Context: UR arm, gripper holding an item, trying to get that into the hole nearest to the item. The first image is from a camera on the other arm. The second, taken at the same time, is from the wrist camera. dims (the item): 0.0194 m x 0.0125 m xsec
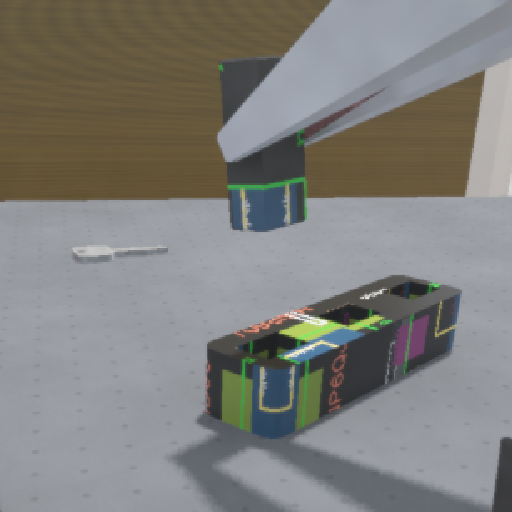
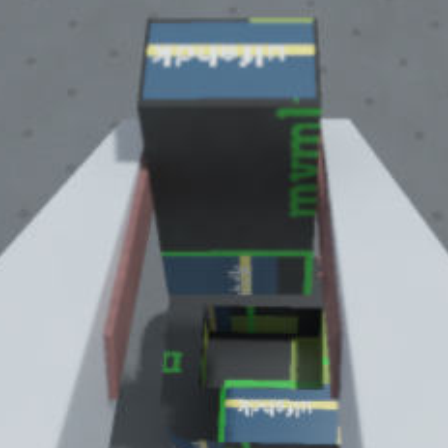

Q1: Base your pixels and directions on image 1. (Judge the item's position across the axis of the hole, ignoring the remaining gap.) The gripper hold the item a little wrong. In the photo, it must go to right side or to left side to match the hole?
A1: Right side
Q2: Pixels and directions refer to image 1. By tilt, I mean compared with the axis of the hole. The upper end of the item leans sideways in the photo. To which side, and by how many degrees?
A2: Left, 6°
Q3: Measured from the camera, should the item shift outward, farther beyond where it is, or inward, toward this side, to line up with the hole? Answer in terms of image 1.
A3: Outward
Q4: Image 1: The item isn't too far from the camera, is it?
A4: No, it isn't.
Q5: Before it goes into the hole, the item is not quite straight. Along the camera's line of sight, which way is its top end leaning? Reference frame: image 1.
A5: Away from the camera
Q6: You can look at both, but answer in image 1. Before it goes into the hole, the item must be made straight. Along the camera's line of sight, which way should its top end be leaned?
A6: Toward the camera
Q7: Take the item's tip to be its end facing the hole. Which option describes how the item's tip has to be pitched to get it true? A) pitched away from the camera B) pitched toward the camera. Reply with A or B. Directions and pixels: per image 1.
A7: A
